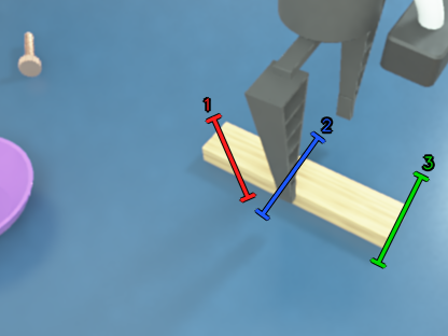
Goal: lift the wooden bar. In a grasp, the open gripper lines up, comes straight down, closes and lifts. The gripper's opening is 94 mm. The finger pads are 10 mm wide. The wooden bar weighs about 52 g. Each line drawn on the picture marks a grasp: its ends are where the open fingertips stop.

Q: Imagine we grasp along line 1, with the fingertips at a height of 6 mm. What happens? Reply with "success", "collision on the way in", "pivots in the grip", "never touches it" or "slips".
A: slips
